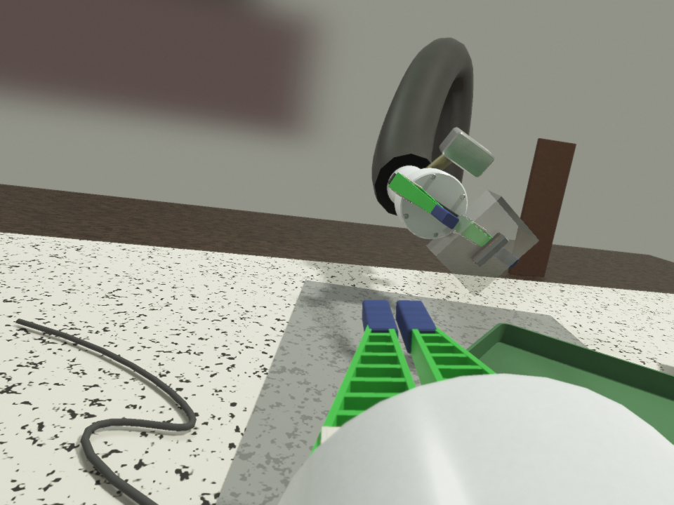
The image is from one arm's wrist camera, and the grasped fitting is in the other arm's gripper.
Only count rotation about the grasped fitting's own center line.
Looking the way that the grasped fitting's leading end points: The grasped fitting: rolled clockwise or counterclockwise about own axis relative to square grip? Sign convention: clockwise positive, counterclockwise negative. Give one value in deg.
-13.0
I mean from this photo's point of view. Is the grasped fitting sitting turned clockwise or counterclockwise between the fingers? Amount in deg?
13.0° clockwise
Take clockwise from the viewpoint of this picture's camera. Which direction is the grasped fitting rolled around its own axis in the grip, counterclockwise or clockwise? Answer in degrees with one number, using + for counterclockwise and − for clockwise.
-13.0
